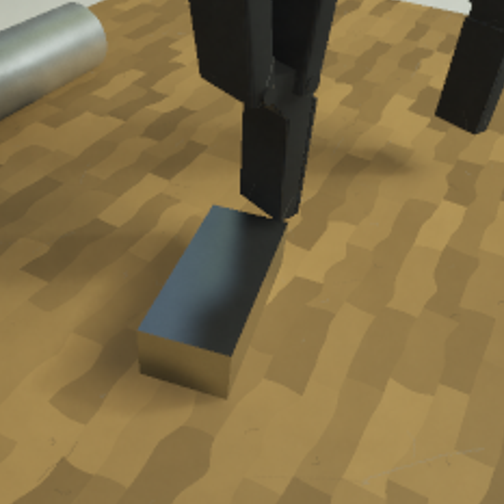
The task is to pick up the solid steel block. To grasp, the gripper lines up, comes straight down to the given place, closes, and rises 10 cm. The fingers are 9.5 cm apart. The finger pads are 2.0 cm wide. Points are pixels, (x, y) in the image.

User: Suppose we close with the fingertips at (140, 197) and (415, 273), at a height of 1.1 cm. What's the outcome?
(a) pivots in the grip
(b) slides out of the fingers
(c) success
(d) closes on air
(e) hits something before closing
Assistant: c
